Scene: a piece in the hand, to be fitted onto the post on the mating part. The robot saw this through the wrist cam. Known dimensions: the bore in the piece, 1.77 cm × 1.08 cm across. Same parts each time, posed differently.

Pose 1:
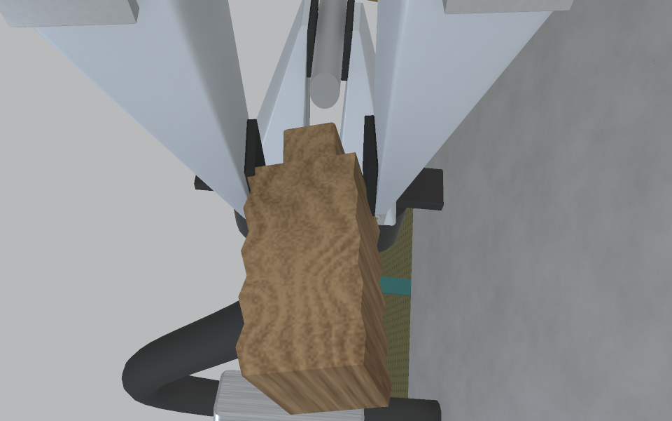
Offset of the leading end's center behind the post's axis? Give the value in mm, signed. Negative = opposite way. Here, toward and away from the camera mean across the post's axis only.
-10.4
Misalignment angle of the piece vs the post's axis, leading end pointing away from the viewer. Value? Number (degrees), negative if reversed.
0
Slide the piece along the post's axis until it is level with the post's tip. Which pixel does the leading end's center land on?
(325, 67)
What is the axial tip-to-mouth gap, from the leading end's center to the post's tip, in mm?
30.0 mm

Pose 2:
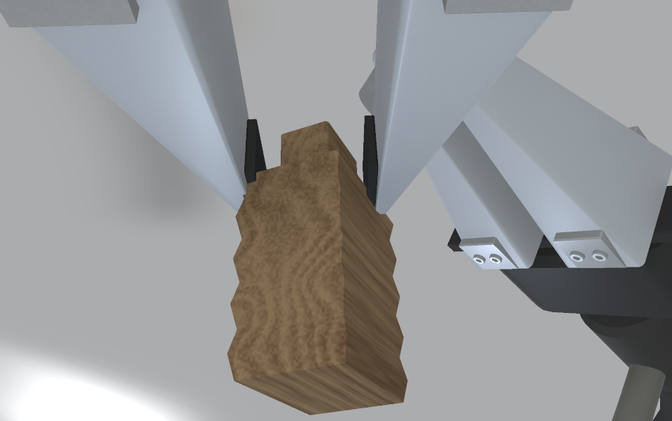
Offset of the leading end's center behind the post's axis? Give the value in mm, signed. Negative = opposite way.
-3.4
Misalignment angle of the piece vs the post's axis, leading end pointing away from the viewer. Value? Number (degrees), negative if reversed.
13
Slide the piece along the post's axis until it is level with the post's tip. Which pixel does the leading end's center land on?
(359, 87)
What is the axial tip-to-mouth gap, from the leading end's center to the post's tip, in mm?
23.5 mm

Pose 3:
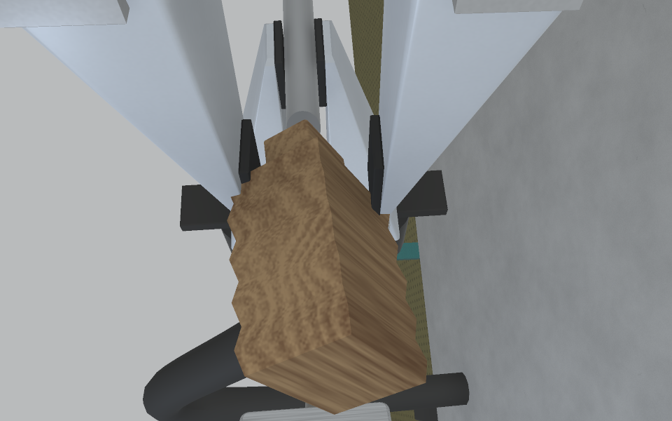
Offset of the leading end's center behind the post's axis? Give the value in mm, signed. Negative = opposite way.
-0.2
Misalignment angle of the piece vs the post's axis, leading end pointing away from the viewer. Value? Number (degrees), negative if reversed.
8
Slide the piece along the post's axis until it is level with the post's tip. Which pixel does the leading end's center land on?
(303, 128)
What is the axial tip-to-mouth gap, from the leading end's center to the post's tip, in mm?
7.2 mm

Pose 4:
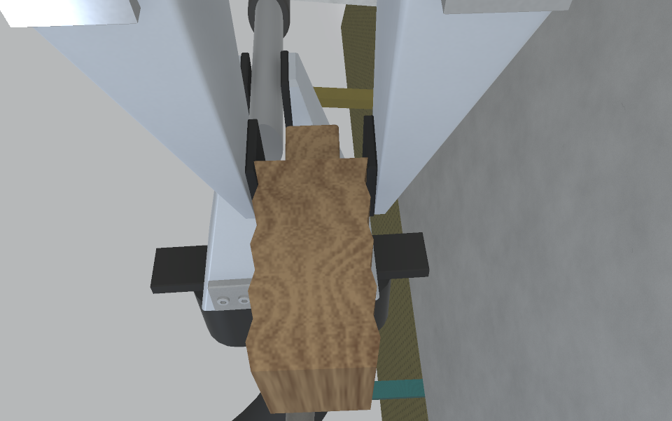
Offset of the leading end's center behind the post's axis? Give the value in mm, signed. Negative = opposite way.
-2.1
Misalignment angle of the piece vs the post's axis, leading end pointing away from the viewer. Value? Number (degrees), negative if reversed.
-11
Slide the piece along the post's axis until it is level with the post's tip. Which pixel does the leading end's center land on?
(313, 141)
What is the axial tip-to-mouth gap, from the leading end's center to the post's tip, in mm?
3.0 mm

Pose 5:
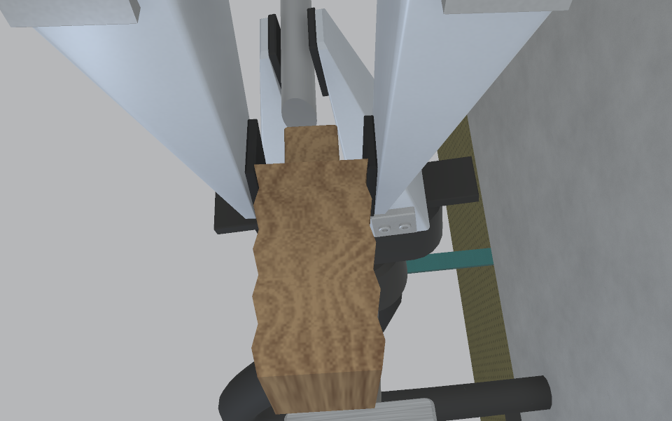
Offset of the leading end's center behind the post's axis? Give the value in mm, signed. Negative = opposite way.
-0.6
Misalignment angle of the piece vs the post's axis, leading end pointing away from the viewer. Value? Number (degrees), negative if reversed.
-1
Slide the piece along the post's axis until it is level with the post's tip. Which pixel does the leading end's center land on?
(311, 115)
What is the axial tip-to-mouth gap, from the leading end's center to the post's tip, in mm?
11.3 mm

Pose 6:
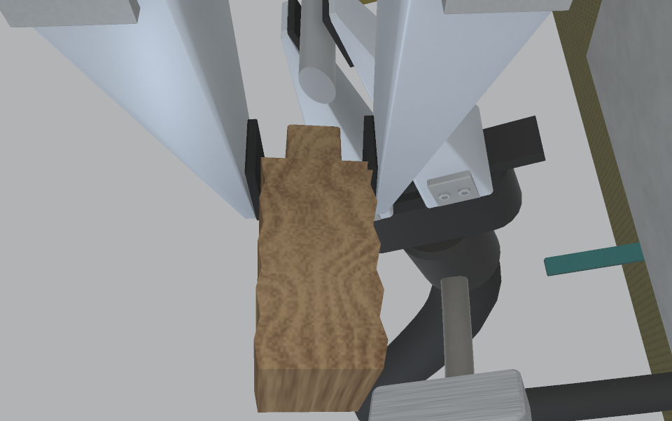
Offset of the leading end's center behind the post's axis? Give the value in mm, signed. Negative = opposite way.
-2.8
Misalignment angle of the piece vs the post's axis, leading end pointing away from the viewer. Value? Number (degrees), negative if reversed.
-1
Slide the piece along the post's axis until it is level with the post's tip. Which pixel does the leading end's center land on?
(312, 79)
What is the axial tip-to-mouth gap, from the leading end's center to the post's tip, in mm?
25.5 mm

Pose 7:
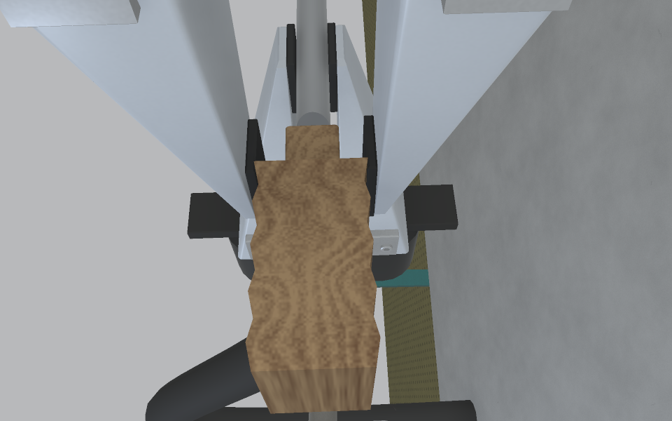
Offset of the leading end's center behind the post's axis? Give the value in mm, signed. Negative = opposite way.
0.0
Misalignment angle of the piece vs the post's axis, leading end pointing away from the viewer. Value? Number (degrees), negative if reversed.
0
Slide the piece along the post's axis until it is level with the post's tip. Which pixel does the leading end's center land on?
(313, 131)
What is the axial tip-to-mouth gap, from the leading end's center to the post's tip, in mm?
5.9 mm
